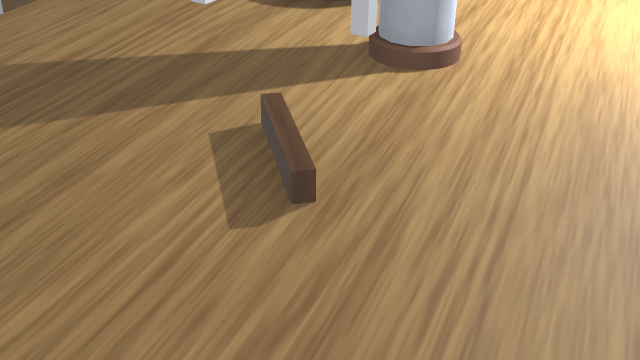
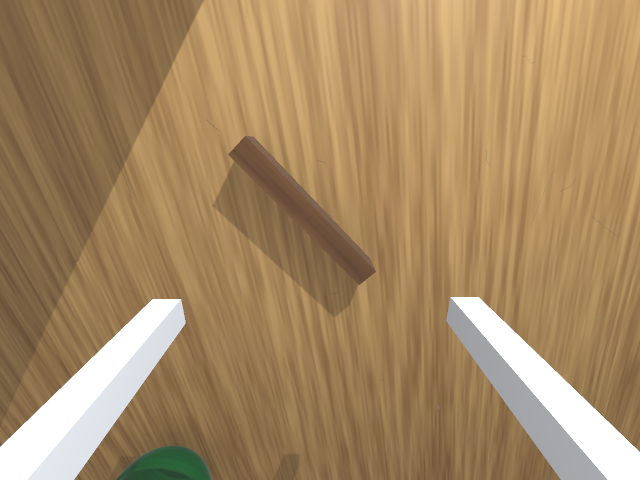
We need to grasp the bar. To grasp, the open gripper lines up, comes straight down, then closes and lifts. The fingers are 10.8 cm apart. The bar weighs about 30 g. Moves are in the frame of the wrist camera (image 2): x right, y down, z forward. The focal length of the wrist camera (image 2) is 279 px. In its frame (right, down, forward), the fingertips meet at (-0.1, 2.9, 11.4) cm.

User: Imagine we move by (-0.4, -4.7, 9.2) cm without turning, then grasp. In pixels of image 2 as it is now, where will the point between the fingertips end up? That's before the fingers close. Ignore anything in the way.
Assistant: (313, 215)

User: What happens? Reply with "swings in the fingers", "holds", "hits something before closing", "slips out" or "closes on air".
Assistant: holds

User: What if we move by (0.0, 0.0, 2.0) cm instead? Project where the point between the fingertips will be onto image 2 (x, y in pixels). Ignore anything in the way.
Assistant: (317, 299)

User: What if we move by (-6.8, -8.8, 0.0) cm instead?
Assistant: (151, 93)

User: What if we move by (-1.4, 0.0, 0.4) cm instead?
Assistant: (283, 307)

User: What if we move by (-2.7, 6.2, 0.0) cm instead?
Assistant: (251, 460)

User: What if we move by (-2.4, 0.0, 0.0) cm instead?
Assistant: (257, 309)

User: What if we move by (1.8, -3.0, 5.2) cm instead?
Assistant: (347, 236)

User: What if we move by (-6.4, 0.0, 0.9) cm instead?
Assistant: (172, 304)

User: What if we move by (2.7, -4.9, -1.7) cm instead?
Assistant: (392, 182)
